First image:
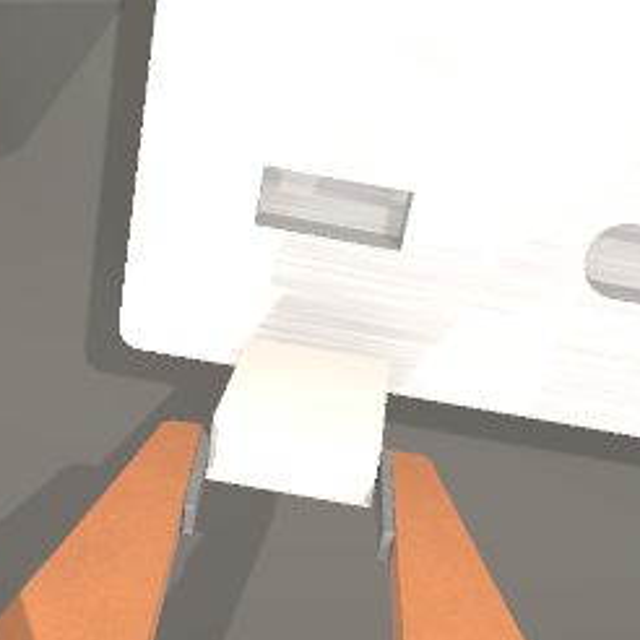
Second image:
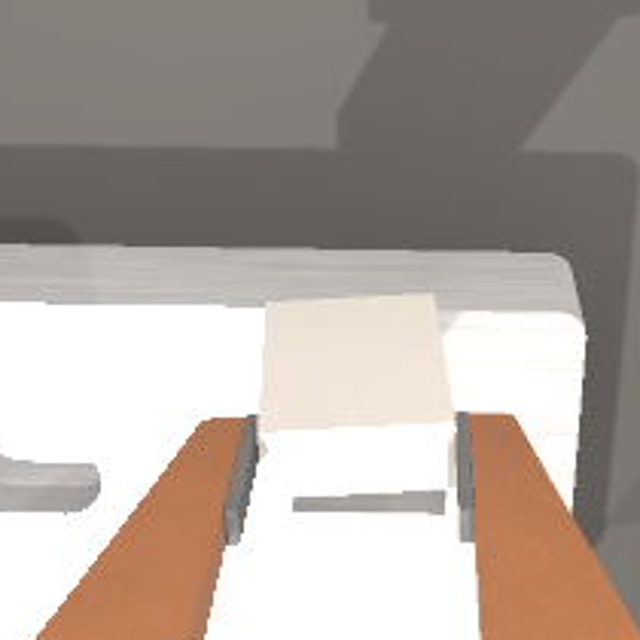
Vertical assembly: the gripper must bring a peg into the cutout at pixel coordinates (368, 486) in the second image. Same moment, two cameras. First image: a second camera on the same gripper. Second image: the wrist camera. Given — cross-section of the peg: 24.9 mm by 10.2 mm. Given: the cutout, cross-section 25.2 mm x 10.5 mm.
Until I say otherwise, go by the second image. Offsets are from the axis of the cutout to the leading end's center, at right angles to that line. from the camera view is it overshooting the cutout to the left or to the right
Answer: to the left
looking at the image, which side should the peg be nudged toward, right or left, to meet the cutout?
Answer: right
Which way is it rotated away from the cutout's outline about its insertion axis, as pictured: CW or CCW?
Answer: CCW
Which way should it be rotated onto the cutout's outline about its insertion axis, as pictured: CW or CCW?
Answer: CW
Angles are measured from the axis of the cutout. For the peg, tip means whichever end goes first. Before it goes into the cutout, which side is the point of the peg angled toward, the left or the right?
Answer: It's angled toward the left.
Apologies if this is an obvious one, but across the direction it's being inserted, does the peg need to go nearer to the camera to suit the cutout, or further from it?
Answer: further
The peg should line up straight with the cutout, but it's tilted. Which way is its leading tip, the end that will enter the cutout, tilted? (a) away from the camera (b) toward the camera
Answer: b
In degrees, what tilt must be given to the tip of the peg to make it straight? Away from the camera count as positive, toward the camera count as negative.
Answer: +2°
